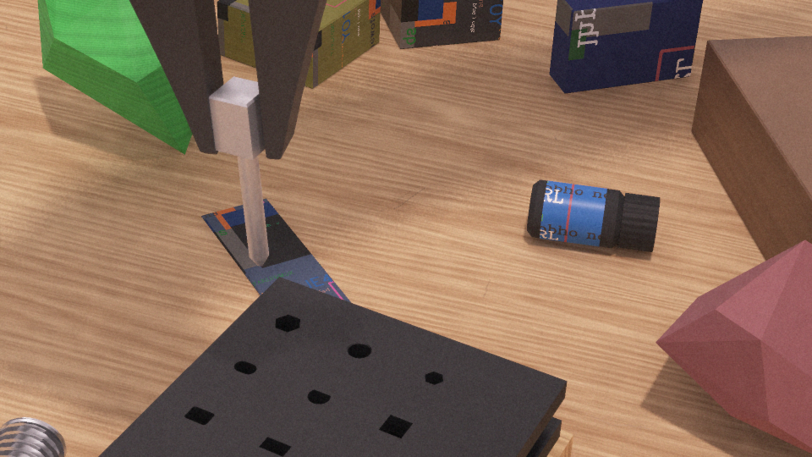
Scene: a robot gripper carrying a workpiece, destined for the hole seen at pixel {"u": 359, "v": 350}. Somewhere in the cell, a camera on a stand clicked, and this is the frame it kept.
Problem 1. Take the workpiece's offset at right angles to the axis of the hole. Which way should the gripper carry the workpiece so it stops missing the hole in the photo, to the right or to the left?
It should carry it to the right.
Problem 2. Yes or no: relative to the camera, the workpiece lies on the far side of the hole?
No
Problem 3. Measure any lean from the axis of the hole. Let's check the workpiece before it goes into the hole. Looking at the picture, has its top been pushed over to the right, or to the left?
Left
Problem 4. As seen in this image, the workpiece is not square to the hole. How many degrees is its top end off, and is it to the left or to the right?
5 degrees, to the left
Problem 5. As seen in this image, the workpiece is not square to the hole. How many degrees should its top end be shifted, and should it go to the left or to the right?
5 degrees, to the right
